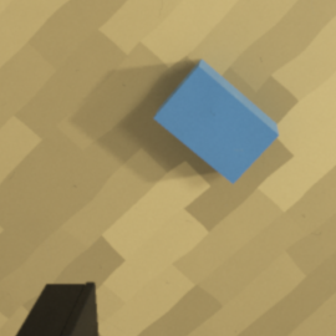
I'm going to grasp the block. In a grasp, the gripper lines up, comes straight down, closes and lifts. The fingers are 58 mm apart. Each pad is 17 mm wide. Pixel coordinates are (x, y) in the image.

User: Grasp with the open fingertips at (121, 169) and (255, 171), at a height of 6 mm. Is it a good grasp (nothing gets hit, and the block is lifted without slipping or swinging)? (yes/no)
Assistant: no
